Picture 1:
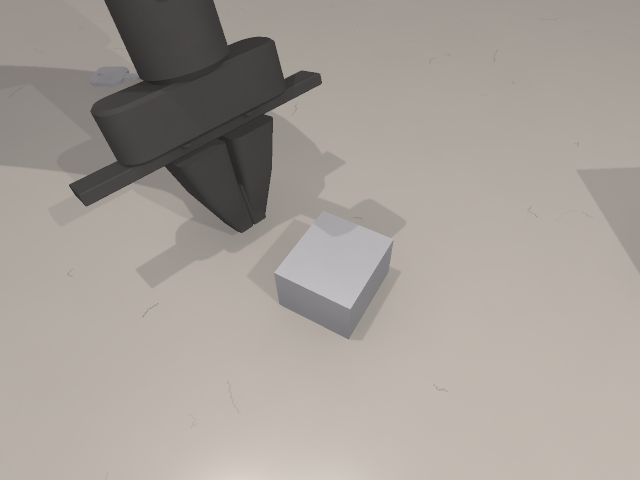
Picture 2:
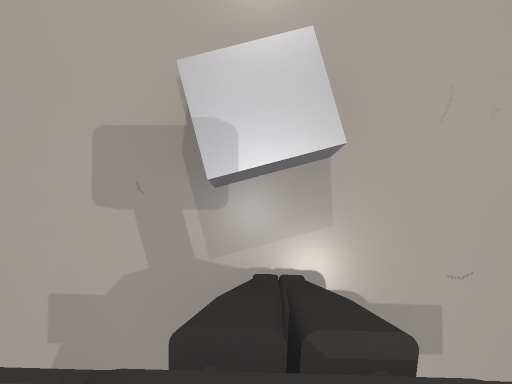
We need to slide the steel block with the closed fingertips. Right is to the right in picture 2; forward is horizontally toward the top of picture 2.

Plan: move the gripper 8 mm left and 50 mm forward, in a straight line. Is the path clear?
No.
